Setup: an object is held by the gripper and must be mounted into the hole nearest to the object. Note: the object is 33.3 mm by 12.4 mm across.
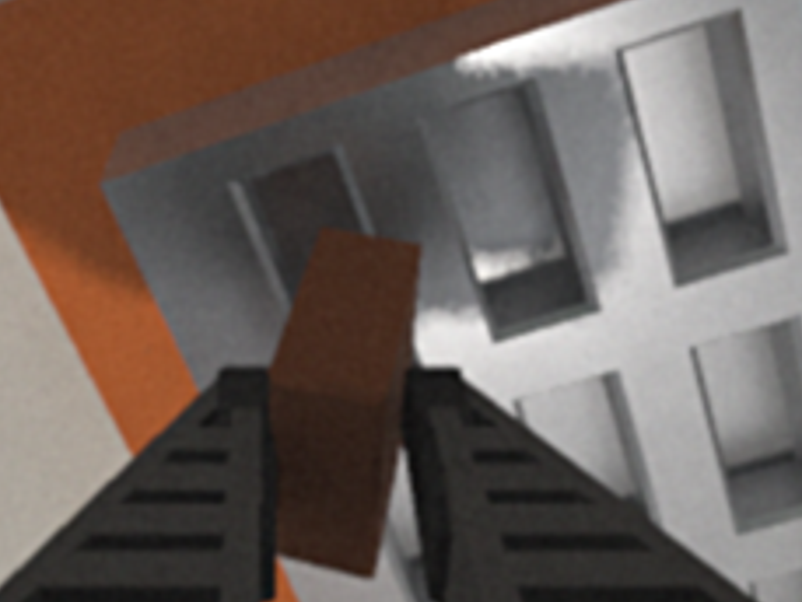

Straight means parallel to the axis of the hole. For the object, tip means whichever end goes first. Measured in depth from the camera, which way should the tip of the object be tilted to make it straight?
Away from the camera

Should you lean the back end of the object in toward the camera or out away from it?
toward

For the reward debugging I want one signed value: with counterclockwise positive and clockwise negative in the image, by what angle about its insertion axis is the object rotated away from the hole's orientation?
-21°

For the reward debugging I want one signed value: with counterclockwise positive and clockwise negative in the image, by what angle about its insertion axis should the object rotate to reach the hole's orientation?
21°

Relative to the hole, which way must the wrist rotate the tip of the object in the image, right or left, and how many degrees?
Left, 19 degrees

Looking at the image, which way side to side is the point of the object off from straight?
Right

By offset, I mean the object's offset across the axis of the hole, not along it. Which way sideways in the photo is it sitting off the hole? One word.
right

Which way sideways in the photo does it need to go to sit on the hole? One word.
left

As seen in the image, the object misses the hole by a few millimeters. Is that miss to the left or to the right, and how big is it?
To the right, 4.1 mm

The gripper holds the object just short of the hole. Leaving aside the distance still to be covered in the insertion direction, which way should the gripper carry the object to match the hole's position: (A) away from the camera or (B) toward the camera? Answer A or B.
B

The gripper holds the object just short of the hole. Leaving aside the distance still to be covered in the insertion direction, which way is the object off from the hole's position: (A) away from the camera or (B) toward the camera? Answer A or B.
A

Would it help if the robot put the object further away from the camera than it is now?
No
